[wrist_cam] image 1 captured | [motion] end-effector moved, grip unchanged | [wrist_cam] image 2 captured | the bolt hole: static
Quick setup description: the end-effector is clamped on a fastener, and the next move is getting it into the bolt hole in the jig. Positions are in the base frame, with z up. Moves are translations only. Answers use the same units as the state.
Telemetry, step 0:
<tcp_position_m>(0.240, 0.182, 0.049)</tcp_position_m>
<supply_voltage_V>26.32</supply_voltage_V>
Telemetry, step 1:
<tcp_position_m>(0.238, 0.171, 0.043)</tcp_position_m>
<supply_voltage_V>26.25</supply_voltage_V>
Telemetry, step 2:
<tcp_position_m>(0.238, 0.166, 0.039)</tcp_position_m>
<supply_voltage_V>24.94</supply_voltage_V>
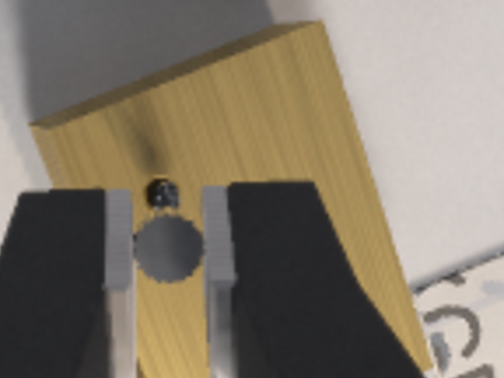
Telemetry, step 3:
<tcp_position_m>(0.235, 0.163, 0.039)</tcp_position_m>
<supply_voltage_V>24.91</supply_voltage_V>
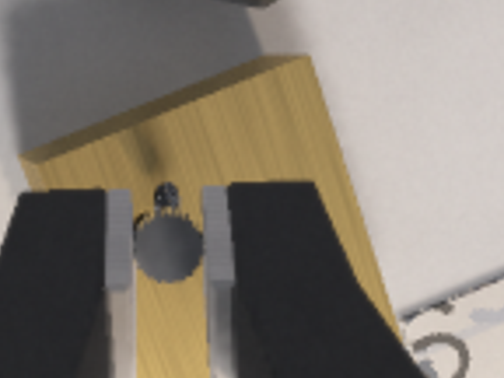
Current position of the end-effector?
(0.235, 0.163, 0.039)
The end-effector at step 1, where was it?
(0.238, 0.171, 0.043)
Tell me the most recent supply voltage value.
24.91 V
